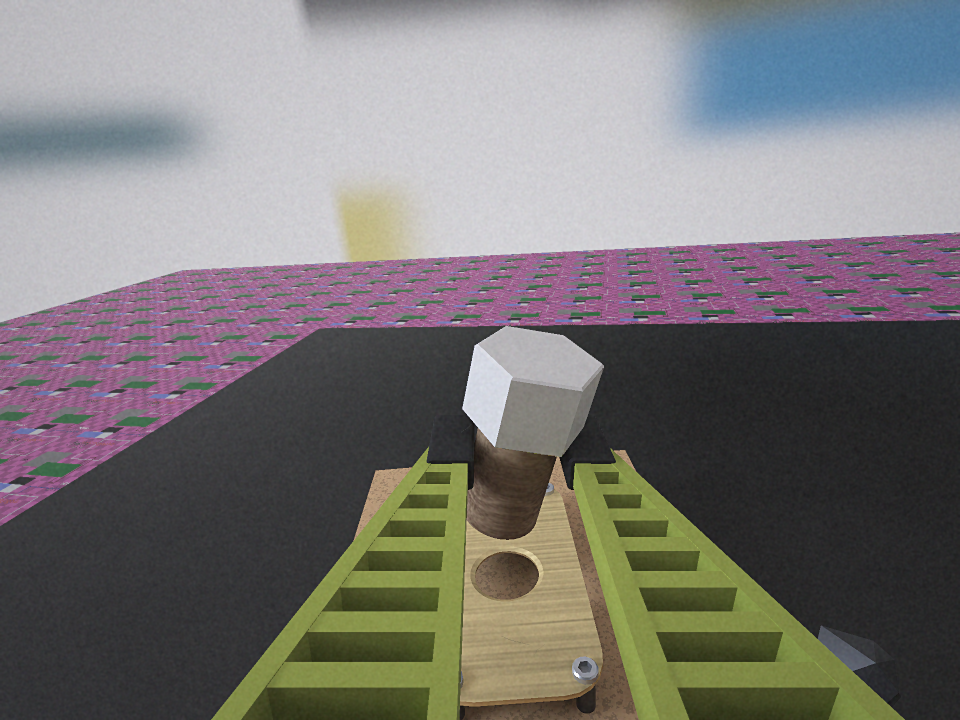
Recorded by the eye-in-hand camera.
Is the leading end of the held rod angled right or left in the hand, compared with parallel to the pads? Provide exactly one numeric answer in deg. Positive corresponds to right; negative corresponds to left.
-10
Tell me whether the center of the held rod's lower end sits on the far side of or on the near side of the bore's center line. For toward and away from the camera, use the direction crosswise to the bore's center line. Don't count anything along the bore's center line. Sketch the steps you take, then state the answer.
Leading end at [497, 515], bore at [506, 572]
Gap along the axis ≈ 34.0 mm
Pushed straight in, it lands at [507, 612]
Its miss has a component of 40.6 px to the near side
Scale that way ≈ 2.63 px/mm
Offset = 40.6 / 2.63 = 15.4 mm
So: near side
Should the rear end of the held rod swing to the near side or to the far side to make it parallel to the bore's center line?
far side
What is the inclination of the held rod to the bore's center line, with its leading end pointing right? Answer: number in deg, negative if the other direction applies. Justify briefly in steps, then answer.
Leading end at [497, 515]
30 mm back along its center line: [522, 421]
If it were straight, that would be at [488, 412]
The difference has a component of 33.2 px right
At about 4.23 px/mm, that's 33.2 / 4.23 = 7.8 mm
Its rear end leans asin(7.8 / 30) = 15° that way, so its leading end points left
So: -15
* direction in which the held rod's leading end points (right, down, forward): [-0.18, 0.87, 0.46]
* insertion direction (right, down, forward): [0.09, 0.93, 0.36]
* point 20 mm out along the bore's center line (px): [501, 520]
